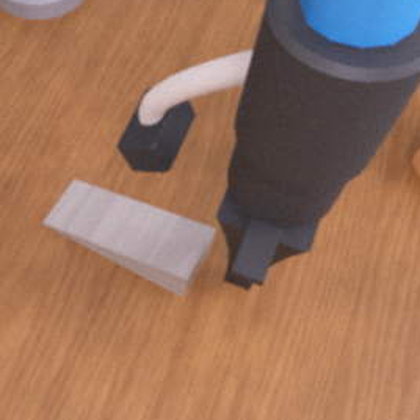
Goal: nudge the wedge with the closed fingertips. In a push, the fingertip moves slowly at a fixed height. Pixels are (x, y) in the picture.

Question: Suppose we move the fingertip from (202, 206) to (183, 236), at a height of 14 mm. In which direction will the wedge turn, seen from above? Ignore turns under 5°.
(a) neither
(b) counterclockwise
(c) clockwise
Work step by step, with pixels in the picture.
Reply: In the picture, it goes mostly down.
The center of mass is at (145, 239).
The push's line passes right of the center of mass.
Pushing down, right of the center of mass, turns it clockwise.
Answer: c
